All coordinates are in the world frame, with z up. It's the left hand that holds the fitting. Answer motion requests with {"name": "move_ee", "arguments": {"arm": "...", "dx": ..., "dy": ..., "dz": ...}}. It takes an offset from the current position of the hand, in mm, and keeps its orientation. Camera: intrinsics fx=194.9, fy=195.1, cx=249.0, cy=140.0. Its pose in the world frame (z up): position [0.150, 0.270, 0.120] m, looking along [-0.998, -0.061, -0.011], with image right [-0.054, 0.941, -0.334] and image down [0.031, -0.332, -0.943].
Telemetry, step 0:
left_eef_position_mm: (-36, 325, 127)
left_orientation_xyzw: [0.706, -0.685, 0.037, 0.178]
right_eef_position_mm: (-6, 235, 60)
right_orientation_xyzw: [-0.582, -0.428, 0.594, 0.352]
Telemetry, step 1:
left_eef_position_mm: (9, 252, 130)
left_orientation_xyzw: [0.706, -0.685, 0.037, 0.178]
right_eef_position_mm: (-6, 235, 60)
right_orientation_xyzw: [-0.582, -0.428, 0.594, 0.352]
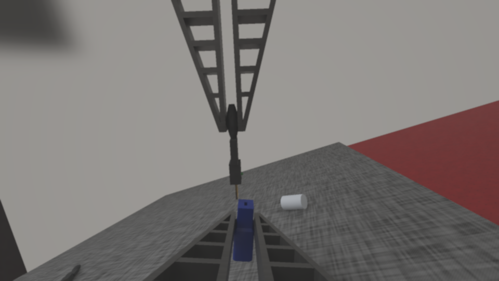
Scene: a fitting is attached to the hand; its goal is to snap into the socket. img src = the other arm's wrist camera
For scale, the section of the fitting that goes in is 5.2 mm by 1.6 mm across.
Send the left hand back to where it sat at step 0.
{"name": "move_ee", "arguments": {"arm": "left", "dx": -45, "dy": 73, "dz": -3}}
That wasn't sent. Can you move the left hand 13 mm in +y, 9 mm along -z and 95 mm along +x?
{"name": "move_ee", "arguments": {"arm": "left", "dx": 95, "dy": 13, "dz": -9}}
